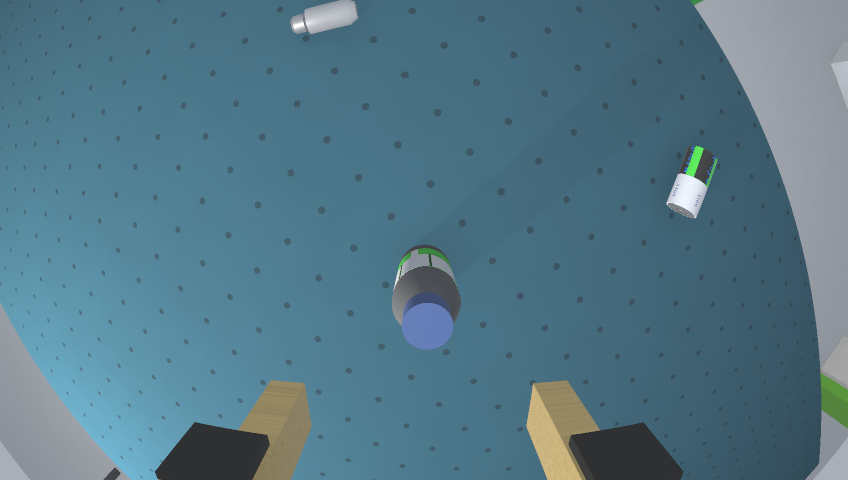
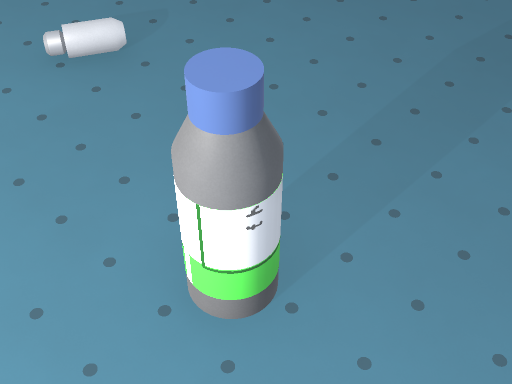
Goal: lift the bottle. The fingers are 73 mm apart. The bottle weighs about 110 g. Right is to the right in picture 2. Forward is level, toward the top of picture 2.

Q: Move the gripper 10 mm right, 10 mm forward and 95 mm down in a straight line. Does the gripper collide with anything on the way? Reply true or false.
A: false
